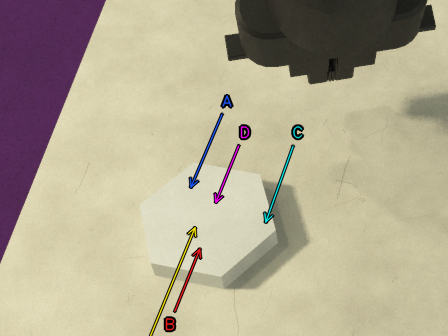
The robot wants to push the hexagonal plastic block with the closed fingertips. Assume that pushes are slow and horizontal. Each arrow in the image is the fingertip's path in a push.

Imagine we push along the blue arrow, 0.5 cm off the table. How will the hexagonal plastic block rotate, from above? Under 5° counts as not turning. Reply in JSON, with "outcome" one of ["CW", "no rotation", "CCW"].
{"outcome": "CCW"}
